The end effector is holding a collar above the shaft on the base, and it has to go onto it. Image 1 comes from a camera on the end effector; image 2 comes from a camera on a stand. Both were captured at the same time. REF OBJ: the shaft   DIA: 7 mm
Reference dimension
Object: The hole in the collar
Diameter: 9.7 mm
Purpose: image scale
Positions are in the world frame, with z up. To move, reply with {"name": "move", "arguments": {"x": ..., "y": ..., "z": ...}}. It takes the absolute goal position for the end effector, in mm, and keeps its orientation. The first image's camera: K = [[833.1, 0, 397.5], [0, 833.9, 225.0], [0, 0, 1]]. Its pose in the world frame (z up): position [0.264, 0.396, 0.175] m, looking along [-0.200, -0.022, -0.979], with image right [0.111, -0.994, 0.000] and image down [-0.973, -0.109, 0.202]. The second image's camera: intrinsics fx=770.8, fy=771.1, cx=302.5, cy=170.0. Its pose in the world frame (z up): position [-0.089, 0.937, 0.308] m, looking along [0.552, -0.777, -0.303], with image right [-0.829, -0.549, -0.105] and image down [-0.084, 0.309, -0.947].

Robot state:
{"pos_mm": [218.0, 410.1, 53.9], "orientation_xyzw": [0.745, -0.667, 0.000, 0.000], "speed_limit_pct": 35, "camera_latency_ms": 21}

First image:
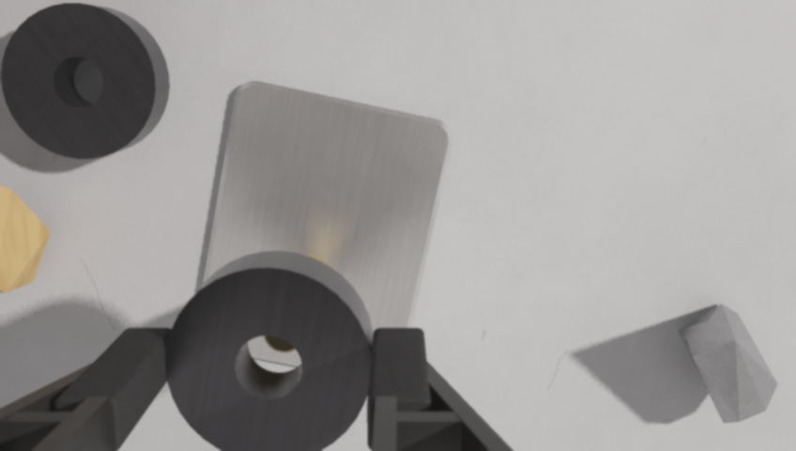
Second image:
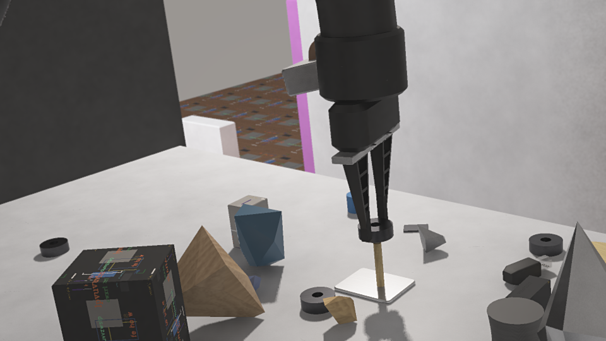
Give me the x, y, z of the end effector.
[218.0, 410.1, 53.9]
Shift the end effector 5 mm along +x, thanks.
{"name": "move", "arguments": {"x": 223.0, "y": 410.1, "z": 53.9}}
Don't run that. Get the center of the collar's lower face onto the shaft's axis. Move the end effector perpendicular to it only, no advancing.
{"name": "move", "arguments": {"x": 217.6, "y": 410.0, "z": 53.9}}
